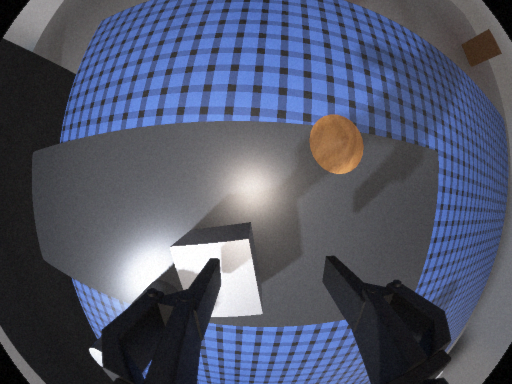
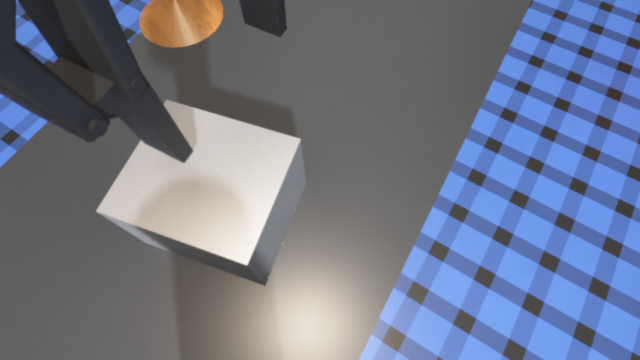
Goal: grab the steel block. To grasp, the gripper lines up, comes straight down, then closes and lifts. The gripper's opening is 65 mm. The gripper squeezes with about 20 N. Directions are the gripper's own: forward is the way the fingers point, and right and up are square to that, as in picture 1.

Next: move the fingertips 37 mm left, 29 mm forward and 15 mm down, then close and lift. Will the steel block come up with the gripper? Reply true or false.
true

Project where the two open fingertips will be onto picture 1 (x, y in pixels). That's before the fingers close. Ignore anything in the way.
[184, 266] and [263, 270]

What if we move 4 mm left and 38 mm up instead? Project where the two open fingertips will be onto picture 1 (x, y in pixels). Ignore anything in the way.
[210, 212] and [323, 211]

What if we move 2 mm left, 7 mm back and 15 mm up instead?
[213, 254] and [328, 252]

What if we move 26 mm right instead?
[263, 272] and [358, 264]

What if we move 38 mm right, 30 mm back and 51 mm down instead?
[281, 359] and [373, 340]
